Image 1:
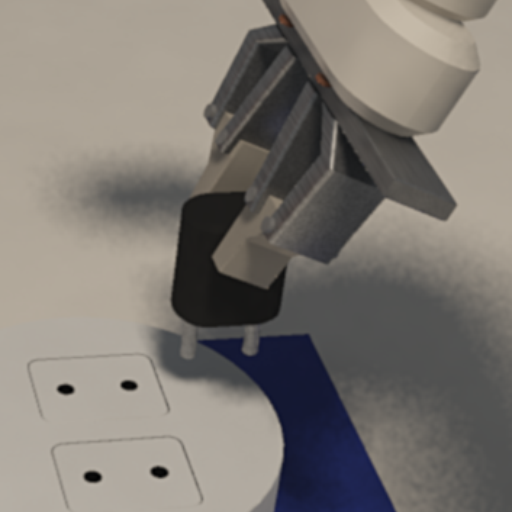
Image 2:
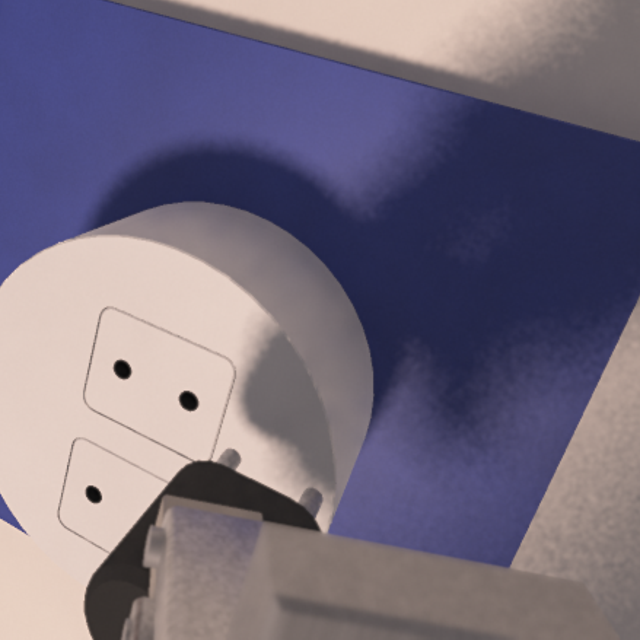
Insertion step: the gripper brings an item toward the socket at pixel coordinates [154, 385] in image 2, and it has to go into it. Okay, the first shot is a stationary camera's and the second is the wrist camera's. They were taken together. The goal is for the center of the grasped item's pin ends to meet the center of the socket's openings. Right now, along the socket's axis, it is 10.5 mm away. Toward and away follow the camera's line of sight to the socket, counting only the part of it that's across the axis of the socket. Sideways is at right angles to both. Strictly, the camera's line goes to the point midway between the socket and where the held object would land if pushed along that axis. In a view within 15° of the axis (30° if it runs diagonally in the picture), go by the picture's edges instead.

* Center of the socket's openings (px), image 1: (97, 387)
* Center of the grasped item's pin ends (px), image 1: (218, 353)
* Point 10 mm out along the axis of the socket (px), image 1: (100, 360)
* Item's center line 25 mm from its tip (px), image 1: (228, 284)
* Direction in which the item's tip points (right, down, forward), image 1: [-0.08, 0.86, 0.51]
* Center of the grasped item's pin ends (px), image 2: (272, 475)
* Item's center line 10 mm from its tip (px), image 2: (257, 501)
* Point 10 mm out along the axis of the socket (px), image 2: (135, 402)
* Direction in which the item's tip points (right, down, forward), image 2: [0.41, -0.19, 0.89]
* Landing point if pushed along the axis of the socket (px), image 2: (286, 451)
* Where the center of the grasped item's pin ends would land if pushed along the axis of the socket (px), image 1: (214, 382)
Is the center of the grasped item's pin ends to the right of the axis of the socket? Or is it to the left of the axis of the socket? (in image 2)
Right
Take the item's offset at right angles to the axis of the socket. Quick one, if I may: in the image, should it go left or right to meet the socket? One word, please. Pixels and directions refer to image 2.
left
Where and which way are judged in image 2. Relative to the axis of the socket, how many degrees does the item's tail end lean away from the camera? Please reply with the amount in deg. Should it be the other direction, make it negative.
0
